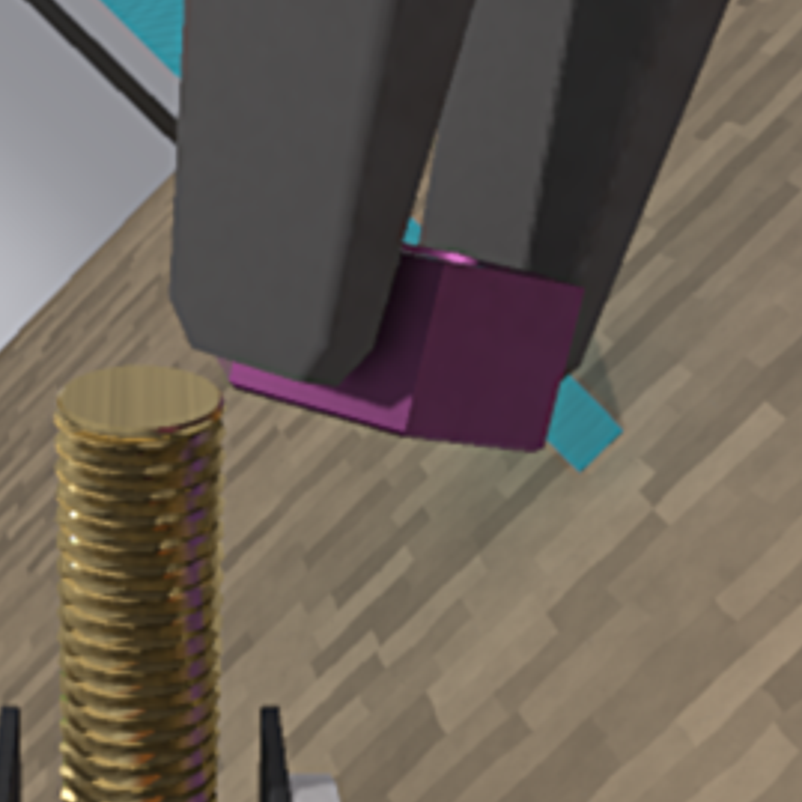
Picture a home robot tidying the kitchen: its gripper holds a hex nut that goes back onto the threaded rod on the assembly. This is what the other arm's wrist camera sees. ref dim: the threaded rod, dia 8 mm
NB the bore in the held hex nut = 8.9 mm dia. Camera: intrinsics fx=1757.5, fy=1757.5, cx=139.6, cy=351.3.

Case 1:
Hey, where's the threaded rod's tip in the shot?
(140, 395)

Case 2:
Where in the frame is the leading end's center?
(371, 407)

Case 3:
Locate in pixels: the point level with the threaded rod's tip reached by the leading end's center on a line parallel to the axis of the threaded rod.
(368, 458)

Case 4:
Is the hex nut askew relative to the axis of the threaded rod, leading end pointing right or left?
left

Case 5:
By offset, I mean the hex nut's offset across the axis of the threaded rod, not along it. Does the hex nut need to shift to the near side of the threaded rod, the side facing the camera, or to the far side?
far

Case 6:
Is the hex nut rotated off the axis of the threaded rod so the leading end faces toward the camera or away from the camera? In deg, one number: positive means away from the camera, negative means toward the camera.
-15

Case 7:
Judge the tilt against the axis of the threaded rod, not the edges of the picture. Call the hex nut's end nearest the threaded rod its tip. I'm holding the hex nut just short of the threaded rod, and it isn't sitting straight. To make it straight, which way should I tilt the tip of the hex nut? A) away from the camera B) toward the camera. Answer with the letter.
A
